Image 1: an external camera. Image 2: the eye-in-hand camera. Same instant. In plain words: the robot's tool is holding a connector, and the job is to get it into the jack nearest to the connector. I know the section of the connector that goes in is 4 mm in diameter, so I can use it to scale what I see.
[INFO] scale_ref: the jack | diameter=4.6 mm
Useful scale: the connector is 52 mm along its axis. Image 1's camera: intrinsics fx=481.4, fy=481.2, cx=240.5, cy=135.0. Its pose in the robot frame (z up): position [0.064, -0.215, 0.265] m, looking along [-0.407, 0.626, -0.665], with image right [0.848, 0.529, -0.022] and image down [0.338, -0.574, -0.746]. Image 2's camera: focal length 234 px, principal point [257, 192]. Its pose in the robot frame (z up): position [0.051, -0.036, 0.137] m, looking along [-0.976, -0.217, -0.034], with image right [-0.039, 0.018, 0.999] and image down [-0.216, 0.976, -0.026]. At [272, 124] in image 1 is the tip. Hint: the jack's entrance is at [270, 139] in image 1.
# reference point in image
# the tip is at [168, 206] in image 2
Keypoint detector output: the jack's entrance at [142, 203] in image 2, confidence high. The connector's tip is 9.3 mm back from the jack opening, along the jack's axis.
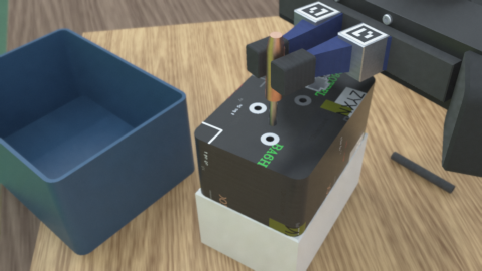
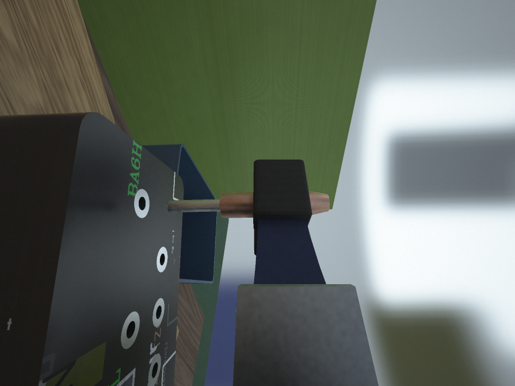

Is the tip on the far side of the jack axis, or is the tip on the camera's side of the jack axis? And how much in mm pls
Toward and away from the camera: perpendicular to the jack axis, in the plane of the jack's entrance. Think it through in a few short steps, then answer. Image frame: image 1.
Image 1: tip at [272, 124], jack at [270, 139]
Image 2: tip at [168, 206], jack at [142, 203]
Let g be the gap along the axis, d the offset away from image 1's camera, and s the offset to the right in image 1
s ≈ 1.2 mm
In image 1 it looks 7.5 mm out along the axis: 0.74 g + 0.67 d = 7.5
In image 2 it looks 1.2 mm across the axis (down is positive): 0.95 d + 0.3 s = 1.2
Solving: g = 9.3 mm, d = 0.9 mm
Answer: 0.9 mm to the far side
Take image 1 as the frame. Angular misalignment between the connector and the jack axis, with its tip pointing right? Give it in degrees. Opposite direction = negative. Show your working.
Tip at [272, 124]
50 mm back along its center line: [275, 38]
If it were straight, that would be at [275, 38]
The difference has a component of 0.7 px right
At about 2.27 px/mm, that's 0.7 / 2.27 = 0.3 mm
Its tail end leans asin(0.3 / 50) = 0° that way
Answer: 0
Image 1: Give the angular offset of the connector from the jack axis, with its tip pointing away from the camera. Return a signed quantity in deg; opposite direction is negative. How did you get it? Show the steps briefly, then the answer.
Tip at [272, 124]
50 mm back along its center line: [275, 38]
If it were straight, that would be at [275, 38]
The difference has a component of 0.0 px towards the camera
At about 1.17 px/mm, that's 0.0 / 1.17 = 0.0 mm
Its tail end leans asin(0.0 / 50) = 0° that way
Answer: 0
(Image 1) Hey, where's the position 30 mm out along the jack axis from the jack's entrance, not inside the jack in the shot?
[271, 92]
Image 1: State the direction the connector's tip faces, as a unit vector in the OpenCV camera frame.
[0.02, 0.75, 0.67]
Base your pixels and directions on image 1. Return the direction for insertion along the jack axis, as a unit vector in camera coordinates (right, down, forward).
[0.02, 0.75, 0.67]
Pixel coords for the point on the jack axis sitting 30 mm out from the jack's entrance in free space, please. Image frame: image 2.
[231, 201]
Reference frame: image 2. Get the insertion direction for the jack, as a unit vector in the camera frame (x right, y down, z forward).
[-1.00, 0.03, 0.03]
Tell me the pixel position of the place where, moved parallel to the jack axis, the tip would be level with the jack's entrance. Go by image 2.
[140, 207]
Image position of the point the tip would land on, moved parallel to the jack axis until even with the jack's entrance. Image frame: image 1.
[272, 138]
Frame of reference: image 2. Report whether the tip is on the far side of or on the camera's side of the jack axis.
camera's side
